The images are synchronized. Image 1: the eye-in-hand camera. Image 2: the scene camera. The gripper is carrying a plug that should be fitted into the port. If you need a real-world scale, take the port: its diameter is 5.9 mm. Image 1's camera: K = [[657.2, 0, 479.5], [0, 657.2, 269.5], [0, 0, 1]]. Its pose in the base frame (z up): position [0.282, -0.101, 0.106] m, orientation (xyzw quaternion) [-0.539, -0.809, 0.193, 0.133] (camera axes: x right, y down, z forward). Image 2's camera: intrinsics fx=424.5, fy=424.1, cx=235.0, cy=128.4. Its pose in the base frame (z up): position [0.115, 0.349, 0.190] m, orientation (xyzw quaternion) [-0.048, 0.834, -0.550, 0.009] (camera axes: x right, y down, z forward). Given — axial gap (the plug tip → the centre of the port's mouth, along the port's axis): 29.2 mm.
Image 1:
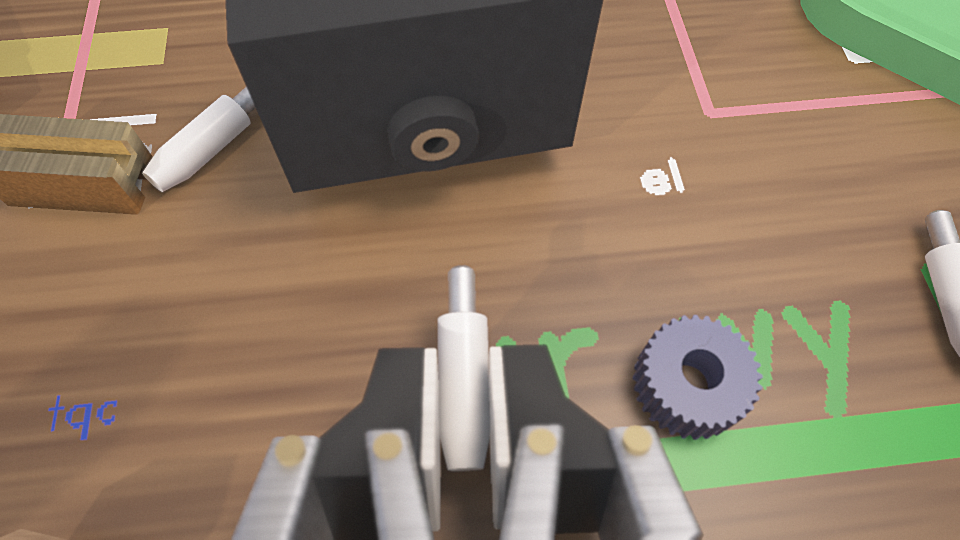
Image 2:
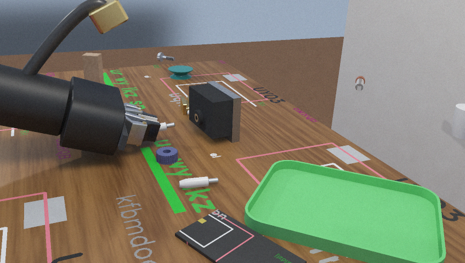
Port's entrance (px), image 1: (435, 145)

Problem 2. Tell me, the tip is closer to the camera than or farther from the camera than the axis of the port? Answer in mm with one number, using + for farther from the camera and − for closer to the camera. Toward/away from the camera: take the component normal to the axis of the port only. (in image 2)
1.7

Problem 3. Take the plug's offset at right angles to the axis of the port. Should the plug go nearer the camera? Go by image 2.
Yes

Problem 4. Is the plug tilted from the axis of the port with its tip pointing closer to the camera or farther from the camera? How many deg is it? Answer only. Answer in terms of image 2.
11.6 deg closer

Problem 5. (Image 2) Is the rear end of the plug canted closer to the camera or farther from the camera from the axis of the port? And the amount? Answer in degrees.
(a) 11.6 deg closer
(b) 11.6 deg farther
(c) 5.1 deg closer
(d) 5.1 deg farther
b
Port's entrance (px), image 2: (196, 117)
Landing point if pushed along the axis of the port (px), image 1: (436, 156)
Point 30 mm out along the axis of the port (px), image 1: (461, 262)
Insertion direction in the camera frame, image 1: [-0.20, -0.87, 0.44]
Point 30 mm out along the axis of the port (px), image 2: (174, 121)
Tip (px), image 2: (174, 124)
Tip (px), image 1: (461, 268)
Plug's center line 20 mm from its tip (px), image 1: (463, 363)
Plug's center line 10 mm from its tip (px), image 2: (166, 126)
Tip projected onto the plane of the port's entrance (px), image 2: (196, 120)

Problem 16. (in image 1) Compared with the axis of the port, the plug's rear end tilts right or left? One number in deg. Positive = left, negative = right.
10.4
